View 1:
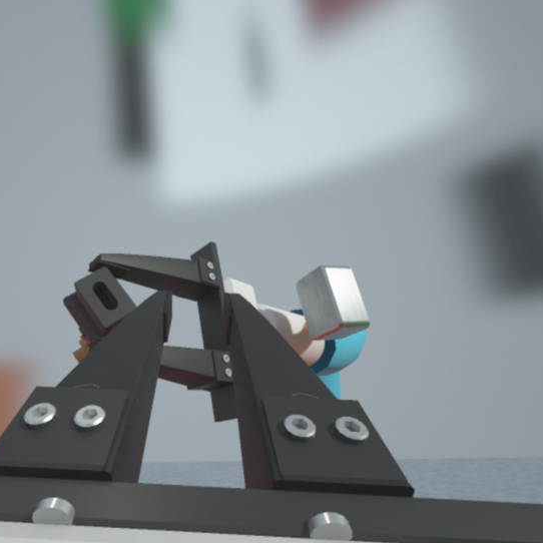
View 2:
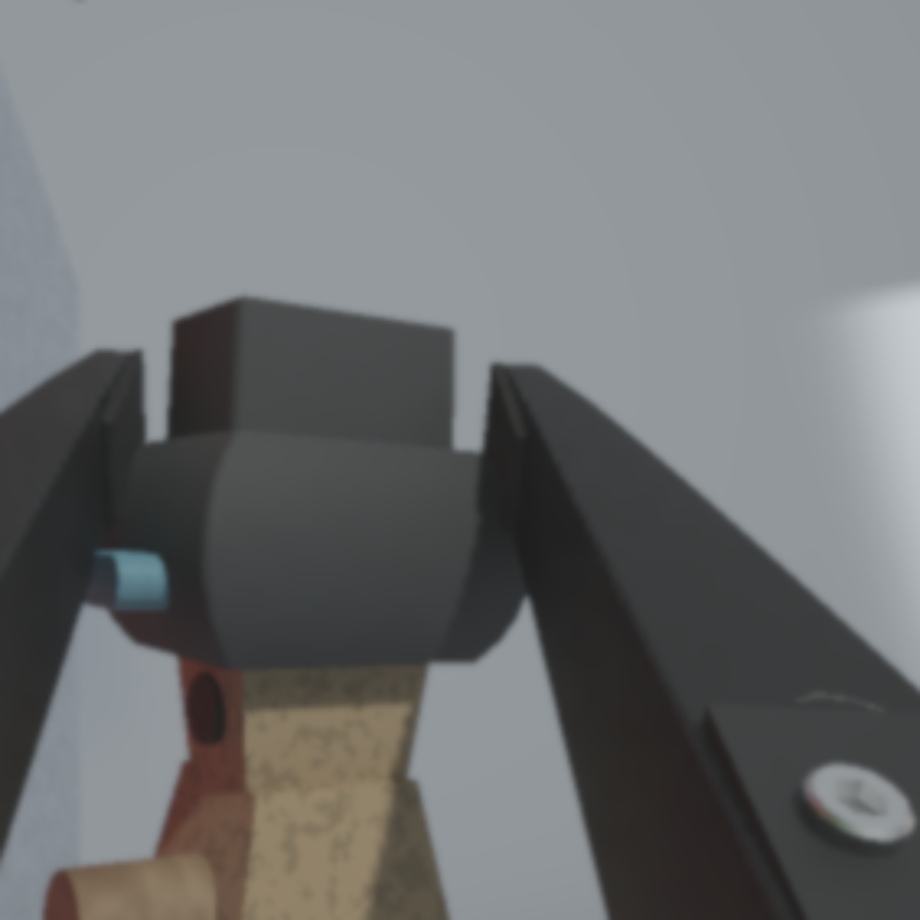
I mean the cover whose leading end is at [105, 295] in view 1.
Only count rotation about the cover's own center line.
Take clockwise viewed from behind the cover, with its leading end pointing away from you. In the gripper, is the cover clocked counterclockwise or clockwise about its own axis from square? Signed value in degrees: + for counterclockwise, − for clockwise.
-31
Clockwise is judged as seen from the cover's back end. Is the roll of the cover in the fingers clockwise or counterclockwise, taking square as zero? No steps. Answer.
Clockwise
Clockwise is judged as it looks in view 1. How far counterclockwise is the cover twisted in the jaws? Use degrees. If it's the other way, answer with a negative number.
+31
